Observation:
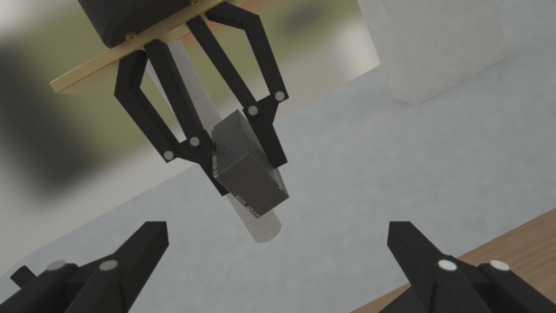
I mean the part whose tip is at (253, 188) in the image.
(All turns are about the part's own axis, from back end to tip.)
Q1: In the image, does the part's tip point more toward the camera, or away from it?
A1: toward

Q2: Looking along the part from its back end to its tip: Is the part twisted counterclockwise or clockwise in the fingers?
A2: clockwise

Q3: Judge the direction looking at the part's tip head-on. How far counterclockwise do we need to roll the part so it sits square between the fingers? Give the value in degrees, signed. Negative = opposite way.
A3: -9

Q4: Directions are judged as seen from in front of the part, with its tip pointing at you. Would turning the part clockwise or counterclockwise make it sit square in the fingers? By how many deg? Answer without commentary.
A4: clockwise, 9°

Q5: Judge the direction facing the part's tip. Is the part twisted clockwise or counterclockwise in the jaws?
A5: counterclockwise
